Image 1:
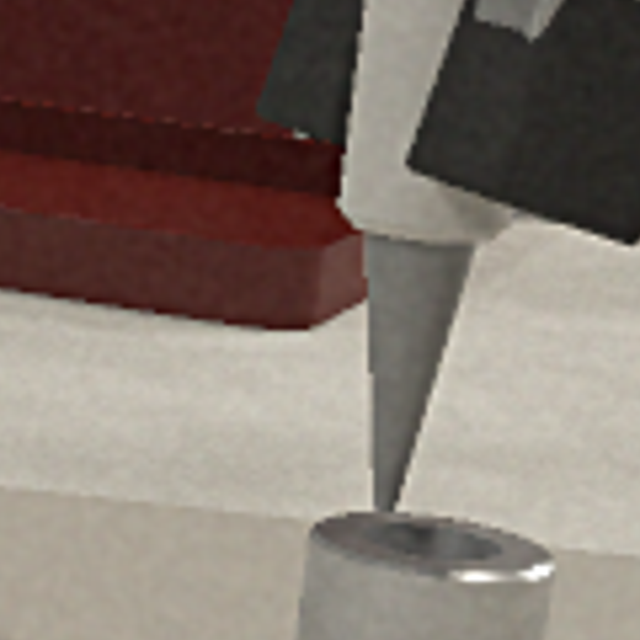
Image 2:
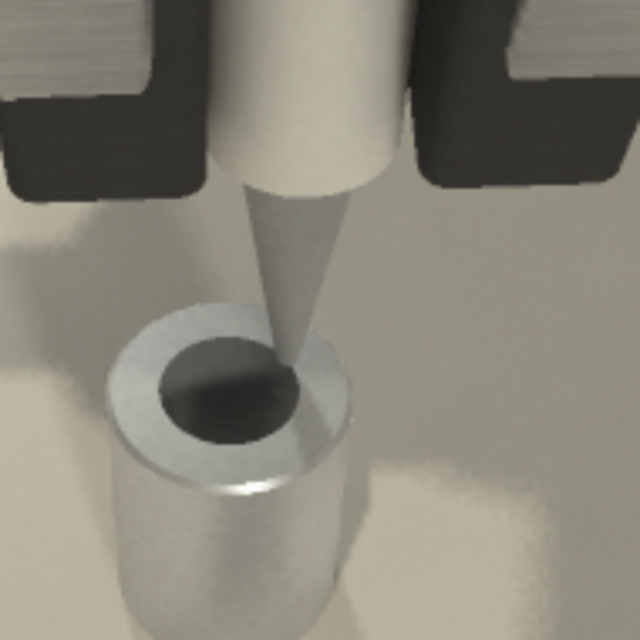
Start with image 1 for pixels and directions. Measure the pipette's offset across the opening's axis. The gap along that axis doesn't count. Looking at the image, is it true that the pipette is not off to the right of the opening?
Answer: Yes
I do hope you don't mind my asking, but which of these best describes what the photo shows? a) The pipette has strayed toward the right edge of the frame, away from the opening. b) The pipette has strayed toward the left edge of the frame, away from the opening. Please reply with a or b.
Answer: b
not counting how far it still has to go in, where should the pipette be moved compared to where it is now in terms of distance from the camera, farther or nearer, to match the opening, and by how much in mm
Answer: nearer, 2.5 mm
